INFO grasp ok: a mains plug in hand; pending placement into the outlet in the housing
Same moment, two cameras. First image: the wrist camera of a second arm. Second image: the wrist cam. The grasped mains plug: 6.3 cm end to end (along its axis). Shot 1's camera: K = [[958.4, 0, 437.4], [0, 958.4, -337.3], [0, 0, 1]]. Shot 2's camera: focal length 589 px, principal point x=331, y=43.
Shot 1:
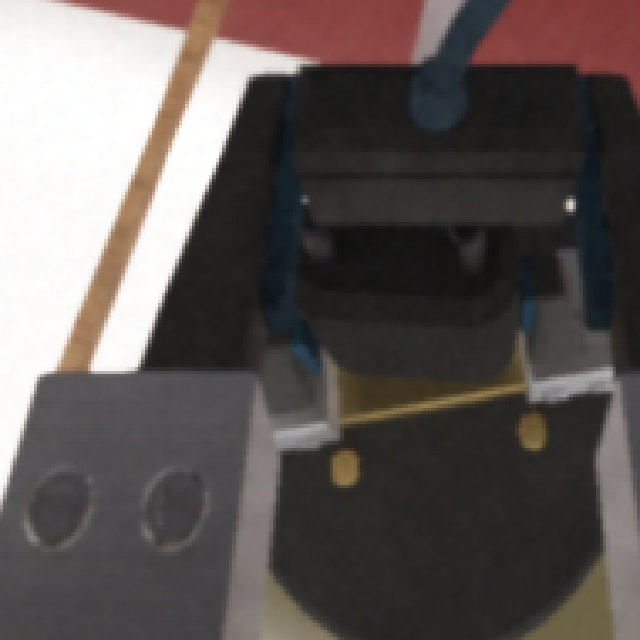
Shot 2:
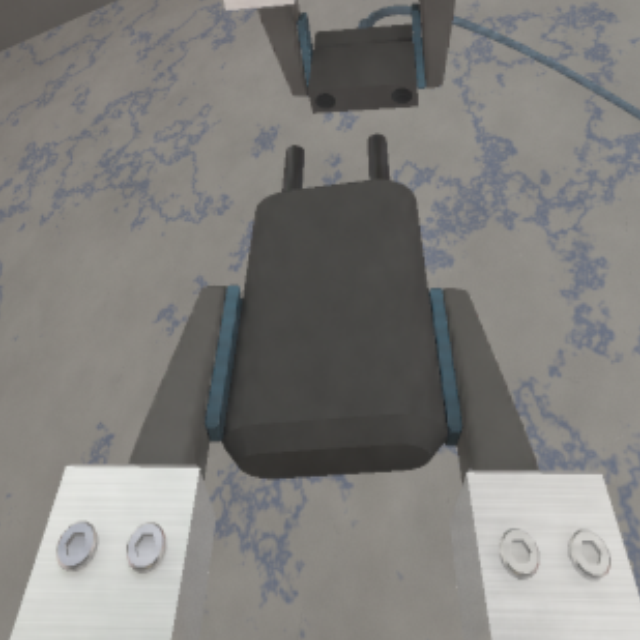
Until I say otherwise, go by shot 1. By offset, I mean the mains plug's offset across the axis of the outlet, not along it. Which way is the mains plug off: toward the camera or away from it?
Away from the camera, 0.7 mm.
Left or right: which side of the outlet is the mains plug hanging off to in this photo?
left
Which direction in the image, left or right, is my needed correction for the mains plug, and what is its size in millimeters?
Right, 6.1 mm
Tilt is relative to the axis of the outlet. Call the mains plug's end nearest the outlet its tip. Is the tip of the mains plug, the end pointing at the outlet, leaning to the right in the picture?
No
